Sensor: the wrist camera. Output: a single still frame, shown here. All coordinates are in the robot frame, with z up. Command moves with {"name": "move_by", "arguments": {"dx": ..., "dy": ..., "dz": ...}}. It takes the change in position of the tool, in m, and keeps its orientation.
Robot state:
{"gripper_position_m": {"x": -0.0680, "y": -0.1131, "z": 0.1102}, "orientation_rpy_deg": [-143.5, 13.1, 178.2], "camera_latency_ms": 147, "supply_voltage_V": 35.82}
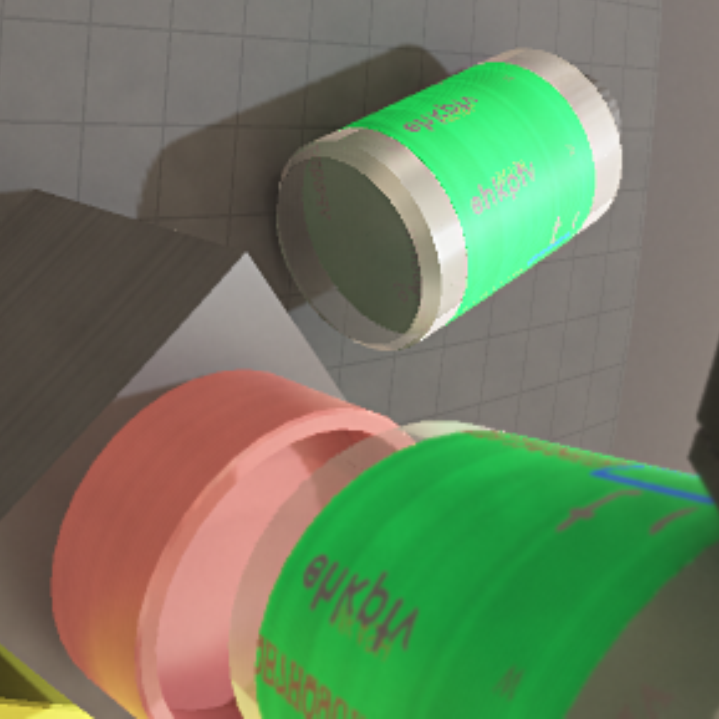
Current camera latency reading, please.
147 ms
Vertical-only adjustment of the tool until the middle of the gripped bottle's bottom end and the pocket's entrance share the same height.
{"name": "move_by", "arguments": {"dx": 0.0000, "dy": 0.0000, "dz": -0.0178}}
